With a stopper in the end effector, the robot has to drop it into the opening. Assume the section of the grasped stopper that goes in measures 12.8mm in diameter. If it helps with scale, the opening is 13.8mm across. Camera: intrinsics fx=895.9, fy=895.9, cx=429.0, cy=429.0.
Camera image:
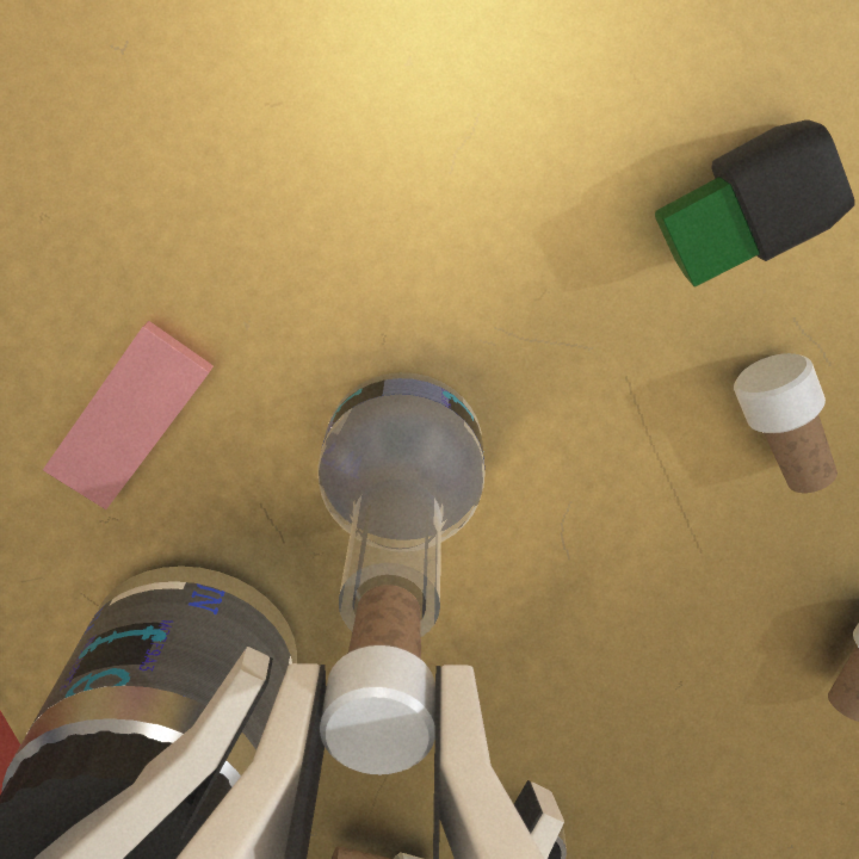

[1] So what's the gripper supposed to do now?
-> It's lined up and straight, so guide it straight in.
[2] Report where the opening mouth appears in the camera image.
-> (389, 605)
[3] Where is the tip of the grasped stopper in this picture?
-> (388, 610)
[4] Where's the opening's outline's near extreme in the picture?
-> (392, 574)
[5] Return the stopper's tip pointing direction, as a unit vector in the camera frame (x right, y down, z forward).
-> [0.02, -0.44, 0.90]
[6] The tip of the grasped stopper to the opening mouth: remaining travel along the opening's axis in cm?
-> 0.17 cm
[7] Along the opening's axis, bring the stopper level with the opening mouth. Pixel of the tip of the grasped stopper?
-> (389, 605)
